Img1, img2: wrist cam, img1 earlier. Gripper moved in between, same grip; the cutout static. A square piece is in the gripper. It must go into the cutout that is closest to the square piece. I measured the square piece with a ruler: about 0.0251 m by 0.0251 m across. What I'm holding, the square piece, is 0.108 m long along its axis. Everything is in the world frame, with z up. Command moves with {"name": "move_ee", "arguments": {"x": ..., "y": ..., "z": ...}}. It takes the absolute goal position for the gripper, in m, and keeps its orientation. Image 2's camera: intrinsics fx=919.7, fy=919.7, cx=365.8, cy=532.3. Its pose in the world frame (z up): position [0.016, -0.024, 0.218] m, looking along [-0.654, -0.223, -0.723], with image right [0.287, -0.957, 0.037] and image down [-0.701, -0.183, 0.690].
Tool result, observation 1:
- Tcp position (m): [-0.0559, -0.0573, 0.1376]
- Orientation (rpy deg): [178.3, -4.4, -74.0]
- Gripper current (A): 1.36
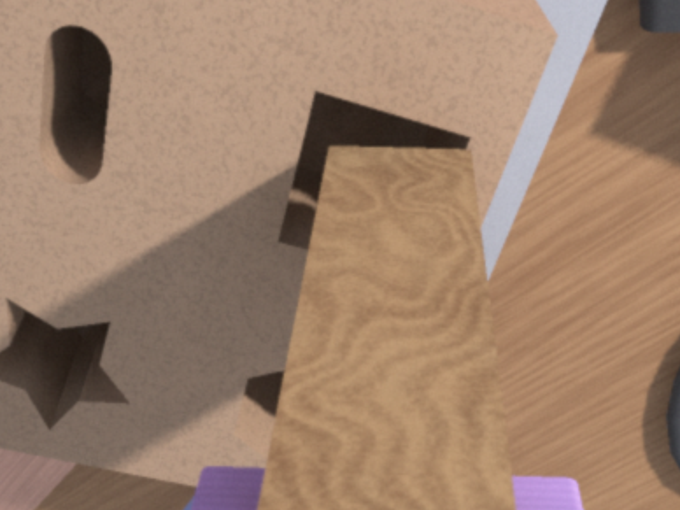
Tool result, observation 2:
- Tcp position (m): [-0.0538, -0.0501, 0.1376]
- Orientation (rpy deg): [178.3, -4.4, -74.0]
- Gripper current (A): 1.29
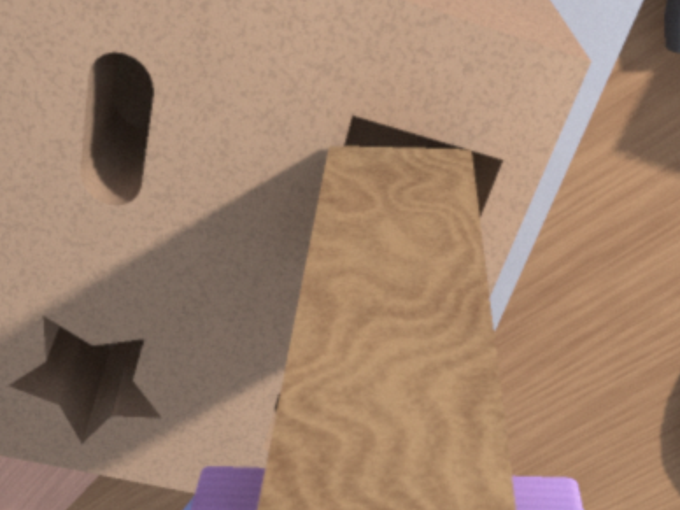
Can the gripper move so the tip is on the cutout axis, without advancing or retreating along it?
{"name": "move_ee", "arguments": {"x": -0.0537, "y": -0.0514, "z": 0.1376}}
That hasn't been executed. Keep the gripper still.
{"name": "move_ee", "arguments": {"x": -0.0538, "y": -0.0501, "z": 0.1376}}
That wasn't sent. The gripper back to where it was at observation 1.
{"name": "move_ee", "arguments": {"x": -0.0559, "y": -0.0573, "z": 0.1376}}
